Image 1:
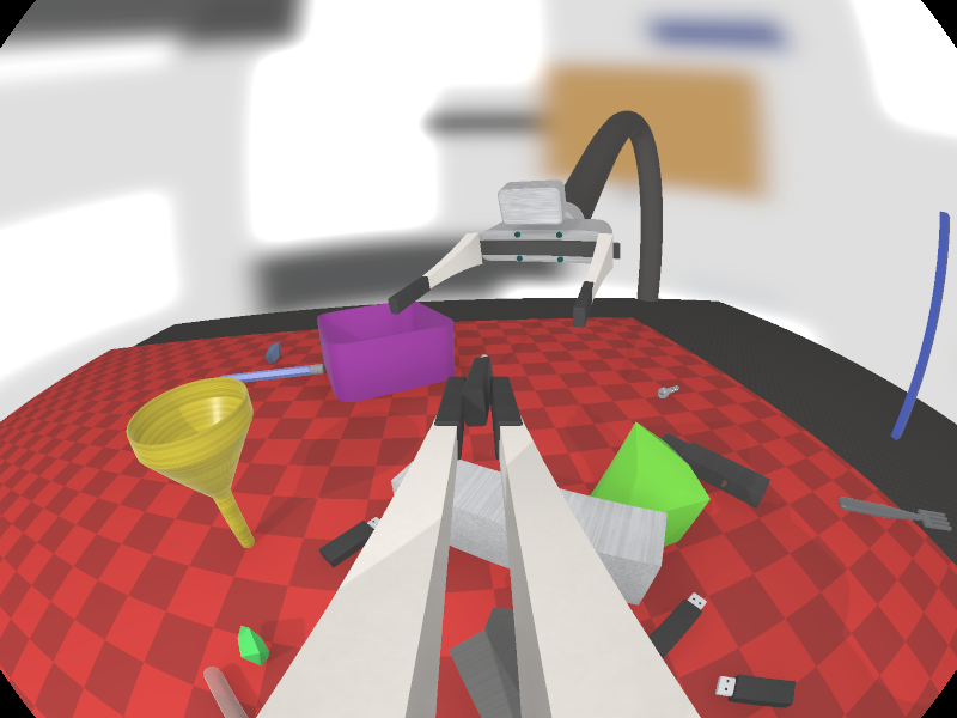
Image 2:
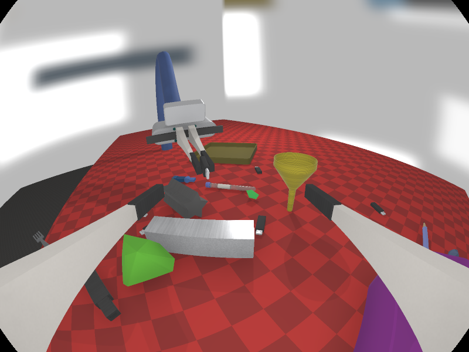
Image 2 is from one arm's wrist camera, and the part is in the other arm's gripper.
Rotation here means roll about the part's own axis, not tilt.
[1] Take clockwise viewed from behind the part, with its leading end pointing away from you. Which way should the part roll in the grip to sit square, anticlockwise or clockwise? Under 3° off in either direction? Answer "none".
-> clockwise
